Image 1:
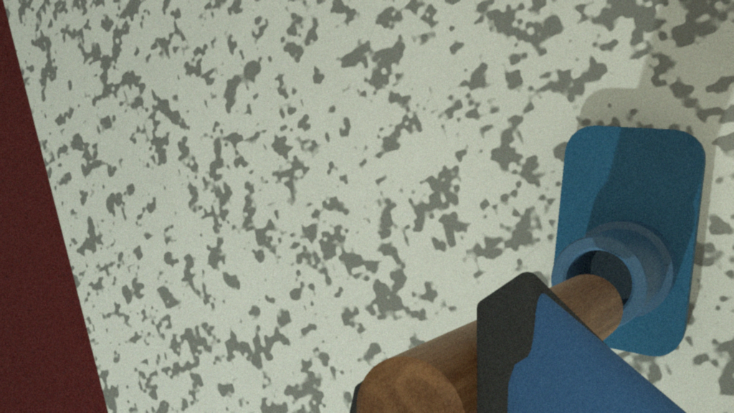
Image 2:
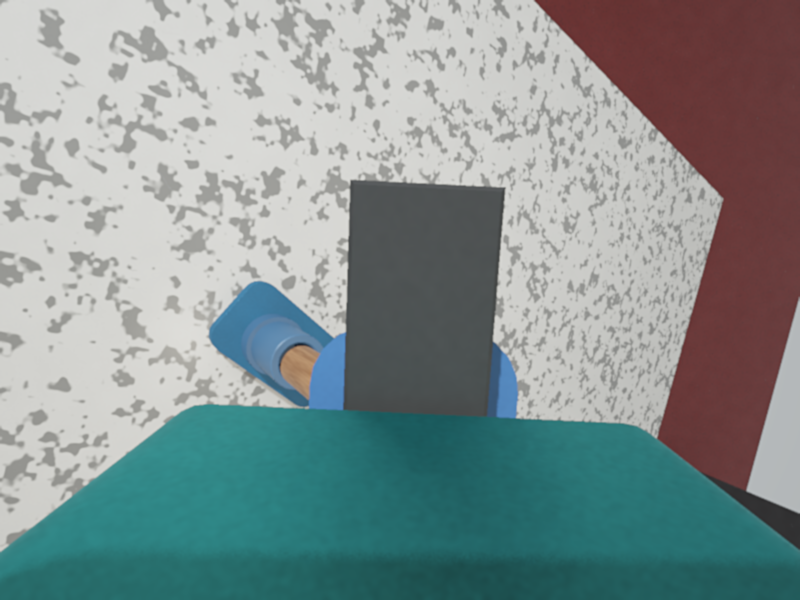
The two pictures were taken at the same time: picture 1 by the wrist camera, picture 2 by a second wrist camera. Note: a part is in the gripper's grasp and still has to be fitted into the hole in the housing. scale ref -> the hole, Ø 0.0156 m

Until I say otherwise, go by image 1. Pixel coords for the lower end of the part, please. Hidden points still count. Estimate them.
(590, 306)
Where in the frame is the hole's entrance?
(597, 282)
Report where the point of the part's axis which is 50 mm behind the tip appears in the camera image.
(519, 349)
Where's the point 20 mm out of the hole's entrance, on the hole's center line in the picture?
(577, 294)
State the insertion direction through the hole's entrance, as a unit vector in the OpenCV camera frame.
[0.50, -0.03, 0.86]
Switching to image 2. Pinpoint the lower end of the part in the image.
(298, 364)
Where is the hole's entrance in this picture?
(299, 362)
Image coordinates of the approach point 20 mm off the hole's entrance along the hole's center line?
(319, 377)
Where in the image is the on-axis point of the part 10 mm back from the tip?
(309, 371)
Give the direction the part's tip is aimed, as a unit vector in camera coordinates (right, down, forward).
[-0.56, -0.14, 0.81]
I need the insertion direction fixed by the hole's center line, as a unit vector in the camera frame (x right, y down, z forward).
[-0.56, -0.15, 0.82]
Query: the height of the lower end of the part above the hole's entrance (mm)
9 mm
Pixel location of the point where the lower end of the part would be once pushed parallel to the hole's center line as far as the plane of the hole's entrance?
(290, 358)
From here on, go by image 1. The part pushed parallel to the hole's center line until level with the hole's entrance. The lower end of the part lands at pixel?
(599, 300)
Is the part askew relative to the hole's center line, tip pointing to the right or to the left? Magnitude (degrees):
0°
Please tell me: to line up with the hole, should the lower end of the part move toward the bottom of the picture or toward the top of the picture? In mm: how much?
up, 4 mm
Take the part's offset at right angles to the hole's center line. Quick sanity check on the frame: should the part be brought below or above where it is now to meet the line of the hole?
Above
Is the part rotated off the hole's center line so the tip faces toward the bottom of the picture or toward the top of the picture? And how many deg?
0°
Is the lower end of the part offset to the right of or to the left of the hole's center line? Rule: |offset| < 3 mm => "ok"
ok
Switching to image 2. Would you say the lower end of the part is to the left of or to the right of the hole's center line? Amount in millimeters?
left, 3 mm
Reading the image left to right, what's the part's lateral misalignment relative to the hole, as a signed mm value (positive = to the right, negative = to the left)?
-3 mm
